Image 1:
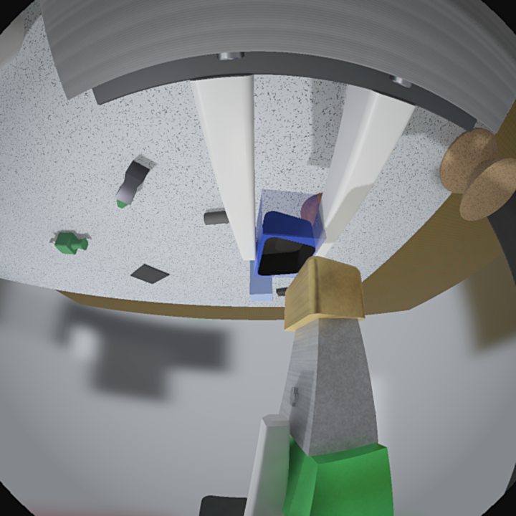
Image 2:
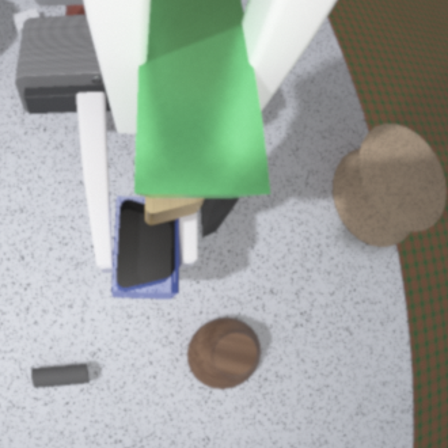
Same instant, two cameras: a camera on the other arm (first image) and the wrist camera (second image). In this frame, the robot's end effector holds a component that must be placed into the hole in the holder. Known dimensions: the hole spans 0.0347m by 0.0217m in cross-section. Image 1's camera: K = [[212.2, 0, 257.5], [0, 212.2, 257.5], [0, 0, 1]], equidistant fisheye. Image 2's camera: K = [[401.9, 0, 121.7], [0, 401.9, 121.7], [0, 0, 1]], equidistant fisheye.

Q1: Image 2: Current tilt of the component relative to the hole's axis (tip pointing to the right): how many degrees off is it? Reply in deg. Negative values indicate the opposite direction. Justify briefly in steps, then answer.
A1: Tip at (172, 182)
50 mm back along its center line: (186, 110)
If it were straight, that would be at (197, 104)
The difference has a component of 9.6 px to the left
At about 4.08 px/mm, that's 9.6 / 4.08 = 2.4 mm
Its rear end leans asin(2.4 / 50) = 3° that way, so its tip points to the right
So: 3

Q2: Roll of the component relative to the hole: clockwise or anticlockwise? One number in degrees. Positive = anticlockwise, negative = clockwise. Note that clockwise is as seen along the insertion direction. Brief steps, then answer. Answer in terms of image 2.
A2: Across its tip, its midline runs from (147, 181) to (198, 182)
Matched to the hole, that would run from (147, 181) to (198, 182)
So it's rolled about 0°
So: 0

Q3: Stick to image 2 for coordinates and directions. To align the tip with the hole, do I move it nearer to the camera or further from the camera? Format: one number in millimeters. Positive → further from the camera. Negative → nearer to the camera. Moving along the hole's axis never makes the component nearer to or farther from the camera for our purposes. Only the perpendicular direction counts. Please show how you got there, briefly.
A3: Image 2: tip at (172, 182), hole at (146, 243)
Image 1: tip at (321, 278), hole at (285, 260)
Let g be the gap along the axis, d the offset away from image 2's camera, and s the offset to the right in image 2
s ≈ 2.1 mm
In image 2 it looks 23.2 mm out along the axis: 0.25 g + 0.97 d - 0.03 s = 23.2
In image 1 it looks 6.9 mm out along the axis: 0.88 g - 0.4 d + 0.24 s = 6.9
Solving: g = 16.3 mm, d = 19.8 mm
So: -19.8

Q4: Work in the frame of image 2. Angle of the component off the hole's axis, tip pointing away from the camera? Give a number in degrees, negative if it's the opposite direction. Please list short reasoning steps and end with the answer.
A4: If it were straight, the component would be seen about 24° from end-on
It's seen about 21° from end-on
Its rear end leans 24 - 21 = 3° nearer to the camera, so its tip points further from the camera
So: 3

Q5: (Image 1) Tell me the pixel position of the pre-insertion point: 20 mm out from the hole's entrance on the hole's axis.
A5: (287, 304)

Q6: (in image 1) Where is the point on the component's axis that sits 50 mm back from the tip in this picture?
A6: (318, 432)

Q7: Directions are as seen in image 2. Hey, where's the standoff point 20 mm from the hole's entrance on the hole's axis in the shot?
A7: (151, 228)

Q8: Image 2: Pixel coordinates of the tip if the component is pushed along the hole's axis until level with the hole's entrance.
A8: (167, 198)

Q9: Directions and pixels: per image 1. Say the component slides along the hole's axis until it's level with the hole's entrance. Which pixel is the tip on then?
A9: (315, 238)

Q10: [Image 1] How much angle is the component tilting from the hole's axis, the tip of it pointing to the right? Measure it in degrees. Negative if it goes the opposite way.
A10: 4
